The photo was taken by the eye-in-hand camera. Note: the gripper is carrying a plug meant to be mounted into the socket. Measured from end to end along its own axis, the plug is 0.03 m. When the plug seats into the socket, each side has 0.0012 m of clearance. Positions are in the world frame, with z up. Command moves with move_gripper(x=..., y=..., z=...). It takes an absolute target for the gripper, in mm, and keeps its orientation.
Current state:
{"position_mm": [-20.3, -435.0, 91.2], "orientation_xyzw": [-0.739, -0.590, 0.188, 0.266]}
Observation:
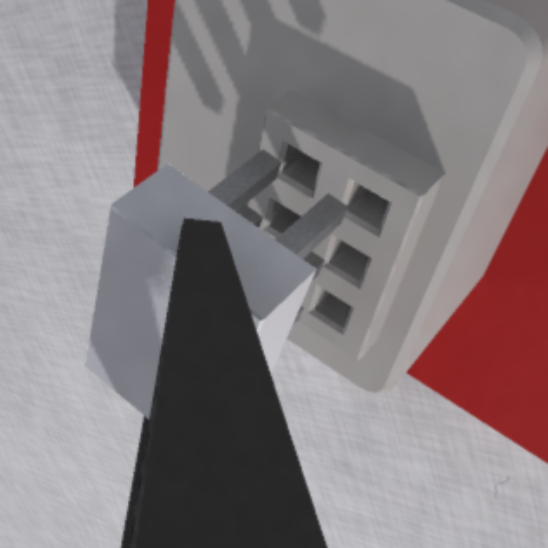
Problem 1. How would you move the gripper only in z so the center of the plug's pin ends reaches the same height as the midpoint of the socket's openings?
move_gripper(x=-20.3, y=-435.0, z=86.1)
